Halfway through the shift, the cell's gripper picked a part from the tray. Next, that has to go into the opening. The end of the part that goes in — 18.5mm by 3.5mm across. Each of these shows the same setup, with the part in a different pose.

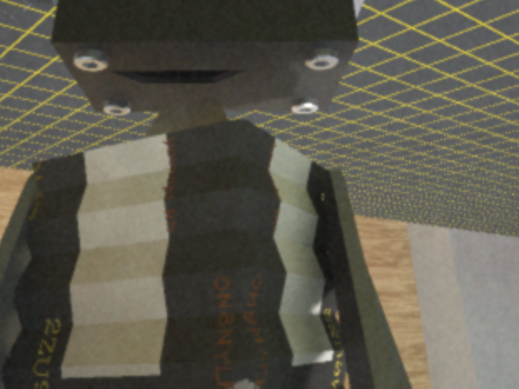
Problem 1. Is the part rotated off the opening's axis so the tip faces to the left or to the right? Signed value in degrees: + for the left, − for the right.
2
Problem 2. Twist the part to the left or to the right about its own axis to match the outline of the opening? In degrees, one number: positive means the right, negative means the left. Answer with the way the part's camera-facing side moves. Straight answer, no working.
28
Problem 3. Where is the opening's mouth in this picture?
[178, 77]

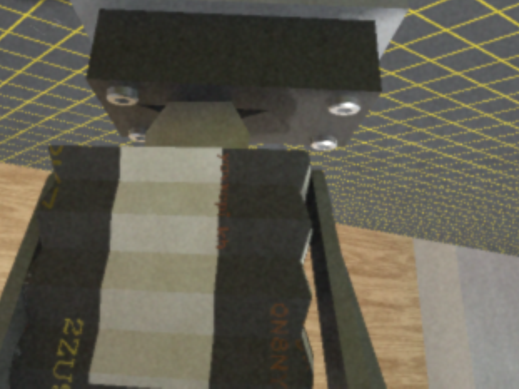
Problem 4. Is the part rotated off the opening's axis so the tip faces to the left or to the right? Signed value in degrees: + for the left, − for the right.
0
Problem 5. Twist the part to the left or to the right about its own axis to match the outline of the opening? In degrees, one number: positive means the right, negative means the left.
7
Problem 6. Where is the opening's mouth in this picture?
[204, 112]

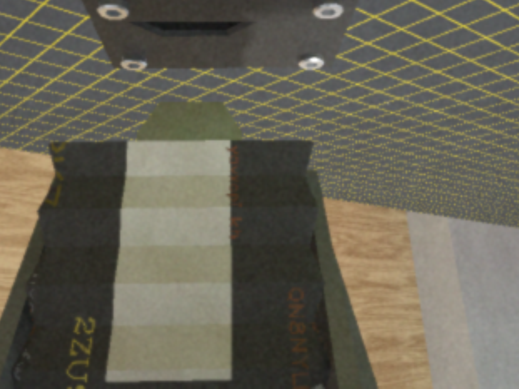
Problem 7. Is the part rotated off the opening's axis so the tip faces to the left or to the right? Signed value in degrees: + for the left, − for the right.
0
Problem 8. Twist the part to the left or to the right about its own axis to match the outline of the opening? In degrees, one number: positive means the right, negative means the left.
0
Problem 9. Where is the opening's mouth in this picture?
[193, 29]
